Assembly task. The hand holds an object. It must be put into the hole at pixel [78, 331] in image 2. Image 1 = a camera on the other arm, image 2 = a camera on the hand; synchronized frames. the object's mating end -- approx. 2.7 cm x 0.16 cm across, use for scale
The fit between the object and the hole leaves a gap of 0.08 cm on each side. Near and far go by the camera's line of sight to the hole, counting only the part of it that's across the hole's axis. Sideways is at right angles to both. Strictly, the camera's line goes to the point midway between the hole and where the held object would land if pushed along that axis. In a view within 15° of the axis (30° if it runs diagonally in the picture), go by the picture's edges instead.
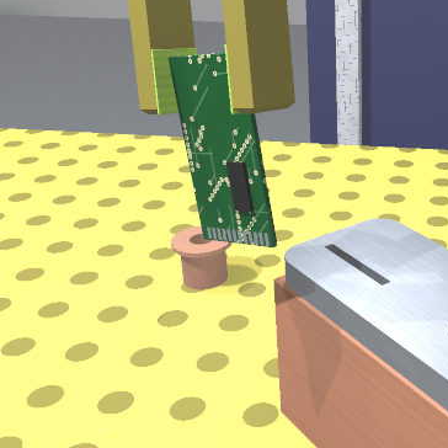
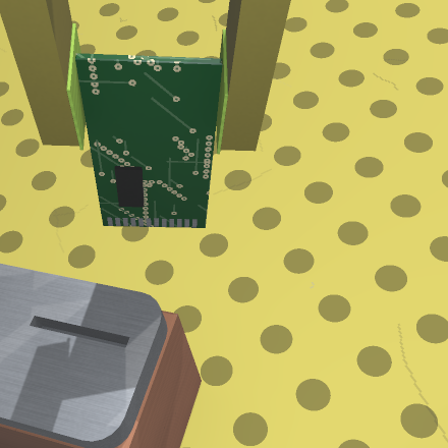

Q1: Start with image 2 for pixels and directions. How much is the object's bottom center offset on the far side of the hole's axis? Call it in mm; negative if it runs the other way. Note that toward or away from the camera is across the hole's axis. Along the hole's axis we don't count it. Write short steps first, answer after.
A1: Image 2: bottom at [154, 225], hole at [78, 331]
Image 1: bottom at [239, 242], hole at [356, 263]
Let g be the gap along the axis, d the offset away from image 2's camera, and s the offset to the right in image 2
s ≈ 30.4 mm
In image 2 it looks 12.0 mm out along the axis: 0.55 g + 0.82 d - 0.15 s = 12.0
In image 1 it looks 6.3 mm out along the axis: 0.87 g - 0.49 d + 0.09 s = 6.3
Solving: g = 11.2 mm, d = 12.7 mm
Final answer: 12.7

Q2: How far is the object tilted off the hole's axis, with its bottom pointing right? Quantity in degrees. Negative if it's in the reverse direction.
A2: -9

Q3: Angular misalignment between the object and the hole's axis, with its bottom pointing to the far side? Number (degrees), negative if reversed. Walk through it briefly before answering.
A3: Bottom at [154, 225]
50 mm back along its center line: [149, 68]
If it were straight, that would be at [100, 63]
The difference has a component of 20.7 px to the near side
At about 3.5 px/mm, that's 20.7 / 3.5 = 5.9 mm
Its top leans asin(5.9 / 50) = 7° that way, so its bottom points to the far side
Final answer: 7

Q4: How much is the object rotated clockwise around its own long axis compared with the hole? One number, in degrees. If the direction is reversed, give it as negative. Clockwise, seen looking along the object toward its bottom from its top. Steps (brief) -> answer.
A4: Across its bottom, its midline runs from [103, 224] to [205, 226]
Matched to the hole, that would run from [106, 211] to [203, 239]
So it's rolled about 18° counterclockwise
Final answer: -18

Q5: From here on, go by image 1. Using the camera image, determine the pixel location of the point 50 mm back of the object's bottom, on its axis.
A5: [206, 63]

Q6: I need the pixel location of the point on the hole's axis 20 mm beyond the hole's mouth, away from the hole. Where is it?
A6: [355, 201]

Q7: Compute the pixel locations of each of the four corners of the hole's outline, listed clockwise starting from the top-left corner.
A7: [323, 246], [332, 243], [391, 281], [382, 285]

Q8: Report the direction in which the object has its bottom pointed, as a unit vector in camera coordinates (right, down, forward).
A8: [0.13, 0.97, 0.23]

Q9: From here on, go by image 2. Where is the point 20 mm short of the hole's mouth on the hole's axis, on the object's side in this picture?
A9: [51, 292]

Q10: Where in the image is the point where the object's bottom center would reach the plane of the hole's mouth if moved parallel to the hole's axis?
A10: [162, 249]

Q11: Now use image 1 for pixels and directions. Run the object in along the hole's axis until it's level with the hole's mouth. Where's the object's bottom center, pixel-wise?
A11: [242, 277]
